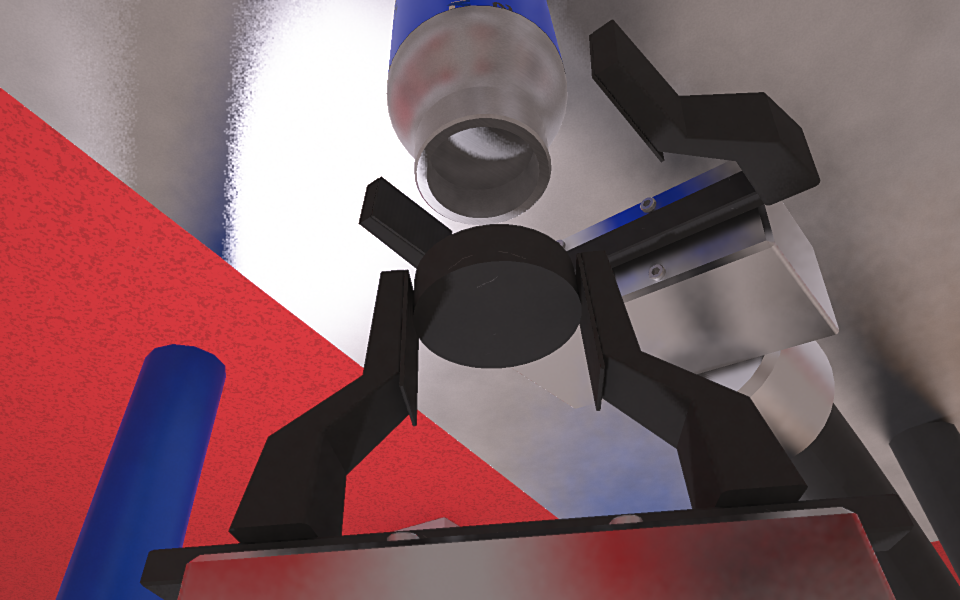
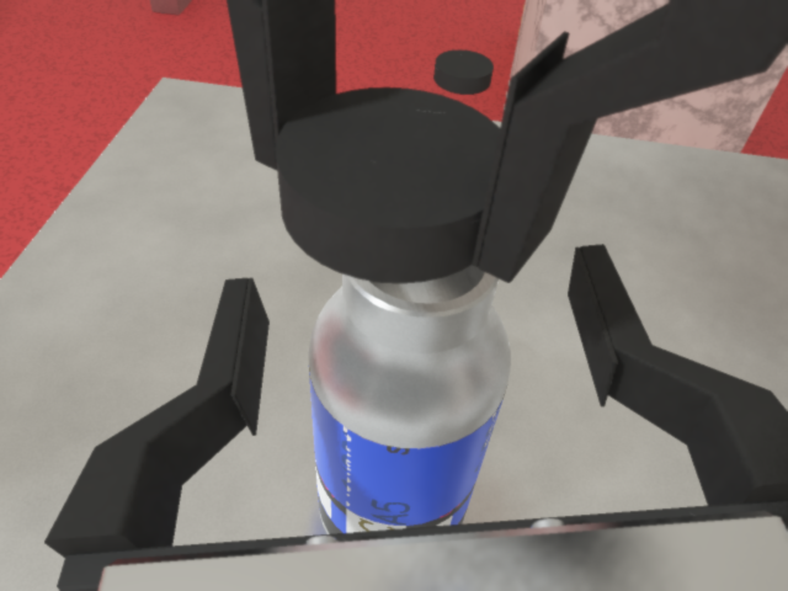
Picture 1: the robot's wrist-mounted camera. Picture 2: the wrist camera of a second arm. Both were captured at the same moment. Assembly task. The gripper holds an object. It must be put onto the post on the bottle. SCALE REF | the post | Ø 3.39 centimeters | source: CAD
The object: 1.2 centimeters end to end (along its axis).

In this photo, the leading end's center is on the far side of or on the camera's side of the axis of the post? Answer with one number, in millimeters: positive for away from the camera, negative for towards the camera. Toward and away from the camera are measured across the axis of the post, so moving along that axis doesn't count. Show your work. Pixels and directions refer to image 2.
Image 2: leading end at [392, 205], post at [421, 254]
Image 1: leading end at [494, 282], post at [483, 175]
Let g be the gap along the axis, d the offset away from image 2's camera, and s the offset to the right in image 2
s ≈ -6.5 mm
In image 2 it looks 7.9 mm out along the axis: 0.73 g + 0.69 d + 0.02 s = 7.9
In image 1 it looks 25.2 mm out along the axis: 0.61 g - 0.68 d - 0.4 s = 25.2
Solving: g = 23.0 mm, d = -12.6 mm
Final answer: -12.6
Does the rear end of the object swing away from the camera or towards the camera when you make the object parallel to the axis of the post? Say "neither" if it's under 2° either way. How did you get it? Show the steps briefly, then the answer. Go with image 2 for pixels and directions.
Leading end at [392, 205]
10 mm back along its center line: [395, 156]
If it were straight, that would be at [395, 156]
The difference has a component of 0.0 px towards the camera
At about 3.65 px/mm, that's 0.0 / 3.65 = 0.0 mm
Its rear end leans asin(0.0 / 10) = 0° that way
Final answer: neither
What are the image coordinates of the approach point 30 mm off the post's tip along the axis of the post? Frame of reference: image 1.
[489, 262]
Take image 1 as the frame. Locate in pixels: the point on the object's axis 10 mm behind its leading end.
[496, 314]
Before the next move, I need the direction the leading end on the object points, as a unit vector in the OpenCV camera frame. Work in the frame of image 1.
[-0.04, -0.75, 0.66]
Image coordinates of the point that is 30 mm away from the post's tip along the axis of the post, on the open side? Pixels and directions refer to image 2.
[436, 132]
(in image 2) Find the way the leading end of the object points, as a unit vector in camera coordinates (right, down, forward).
[-0.06, 0.68, 0.73]
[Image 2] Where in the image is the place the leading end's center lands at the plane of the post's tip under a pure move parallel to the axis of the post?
[386, 294]
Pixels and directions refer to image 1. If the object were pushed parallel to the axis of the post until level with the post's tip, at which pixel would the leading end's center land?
[488, 218]
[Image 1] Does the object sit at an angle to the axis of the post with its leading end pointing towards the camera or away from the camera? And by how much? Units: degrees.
0°
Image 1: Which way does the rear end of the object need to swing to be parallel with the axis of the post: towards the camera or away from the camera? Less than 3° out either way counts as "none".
none
